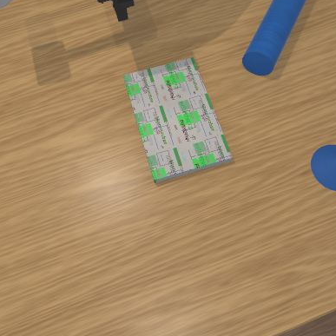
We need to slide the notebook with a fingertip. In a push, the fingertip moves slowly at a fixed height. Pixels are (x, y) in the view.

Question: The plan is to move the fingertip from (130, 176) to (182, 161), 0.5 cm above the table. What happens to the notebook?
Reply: It slides, and turns counterclockwise by about 20° (seen from above).
